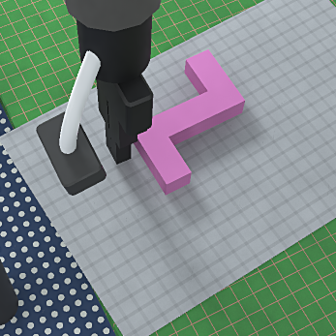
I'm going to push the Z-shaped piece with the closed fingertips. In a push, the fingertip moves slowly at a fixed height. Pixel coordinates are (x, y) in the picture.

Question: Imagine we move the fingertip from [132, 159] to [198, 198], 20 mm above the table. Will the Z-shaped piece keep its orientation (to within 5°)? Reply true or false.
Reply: false
